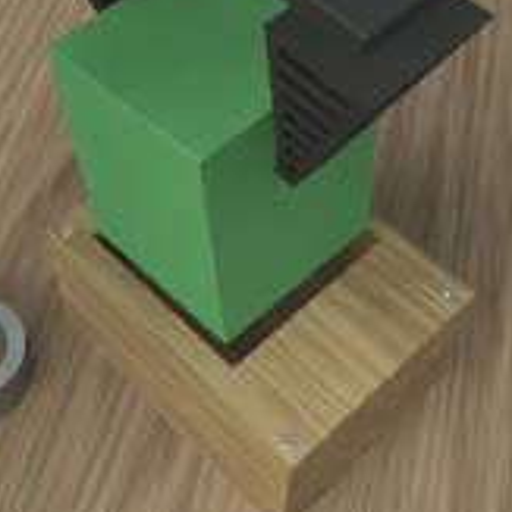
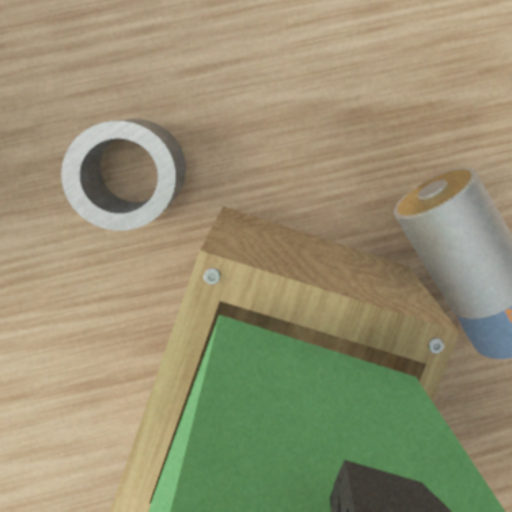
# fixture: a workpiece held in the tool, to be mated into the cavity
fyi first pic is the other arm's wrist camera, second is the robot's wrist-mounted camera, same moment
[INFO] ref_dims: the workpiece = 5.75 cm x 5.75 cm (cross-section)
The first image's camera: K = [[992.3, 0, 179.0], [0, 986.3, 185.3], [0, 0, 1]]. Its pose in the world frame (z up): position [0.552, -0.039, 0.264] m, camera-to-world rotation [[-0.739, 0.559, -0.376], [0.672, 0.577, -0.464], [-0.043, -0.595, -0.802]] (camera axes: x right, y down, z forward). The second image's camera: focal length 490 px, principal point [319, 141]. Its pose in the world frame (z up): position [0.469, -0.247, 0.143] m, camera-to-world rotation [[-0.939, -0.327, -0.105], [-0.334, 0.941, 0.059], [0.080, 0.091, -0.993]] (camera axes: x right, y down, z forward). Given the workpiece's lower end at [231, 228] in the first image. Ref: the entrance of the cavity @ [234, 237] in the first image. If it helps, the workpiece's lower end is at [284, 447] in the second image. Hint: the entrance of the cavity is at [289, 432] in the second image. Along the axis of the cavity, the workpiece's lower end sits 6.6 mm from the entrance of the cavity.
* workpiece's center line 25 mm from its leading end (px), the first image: [224, 173]
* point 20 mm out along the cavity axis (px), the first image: [235, 199]
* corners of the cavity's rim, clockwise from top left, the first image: [91, 235], [236, 127], [380, 240], [232, 368]
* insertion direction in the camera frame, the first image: [0.04, 0.60, 0.80]
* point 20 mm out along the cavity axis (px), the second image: [290, 488]
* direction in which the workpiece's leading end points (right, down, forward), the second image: [-0.12, 0.01, 0.99]
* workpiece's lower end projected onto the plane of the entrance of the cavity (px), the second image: [283, 431]
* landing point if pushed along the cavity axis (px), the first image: [231, 240]

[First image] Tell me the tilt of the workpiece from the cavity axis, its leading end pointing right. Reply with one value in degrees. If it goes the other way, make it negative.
+4.2

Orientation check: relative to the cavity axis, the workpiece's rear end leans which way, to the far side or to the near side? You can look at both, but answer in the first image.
far side

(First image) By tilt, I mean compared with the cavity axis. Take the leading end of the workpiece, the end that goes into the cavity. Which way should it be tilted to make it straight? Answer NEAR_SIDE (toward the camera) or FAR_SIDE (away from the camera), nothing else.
FAR_SIDE

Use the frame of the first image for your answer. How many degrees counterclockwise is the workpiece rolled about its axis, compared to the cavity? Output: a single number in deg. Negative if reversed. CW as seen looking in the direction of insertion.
-0.8

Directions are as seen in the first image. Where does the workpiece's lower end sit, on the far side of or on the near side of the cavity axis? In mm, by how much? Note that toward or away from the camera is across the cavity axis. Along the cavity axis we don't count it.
near side, 1 mm

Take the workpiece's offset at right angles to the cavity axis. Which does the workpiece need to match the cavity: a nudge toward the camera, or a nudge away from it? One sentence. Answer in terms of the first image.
It needs a nudge away from the camera.
